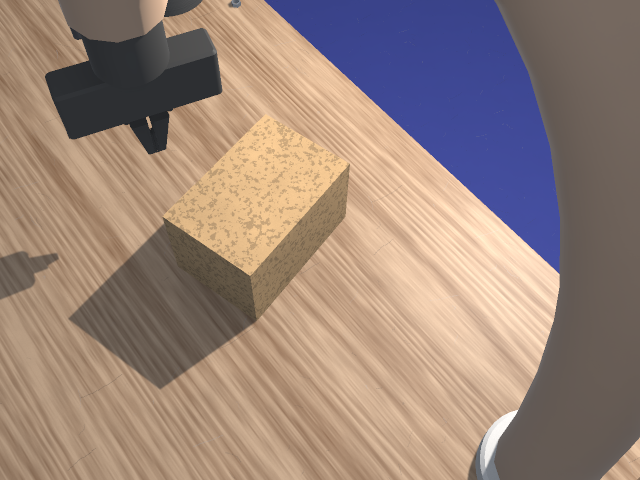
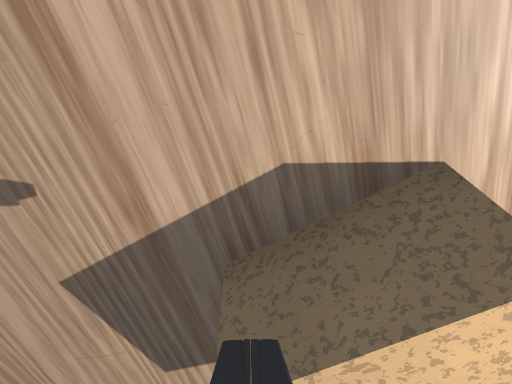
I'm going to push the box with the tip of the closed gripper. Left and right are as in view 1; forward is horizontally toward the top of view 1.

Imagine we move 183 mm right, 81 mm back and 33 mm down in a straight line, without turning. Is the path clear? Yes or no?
No
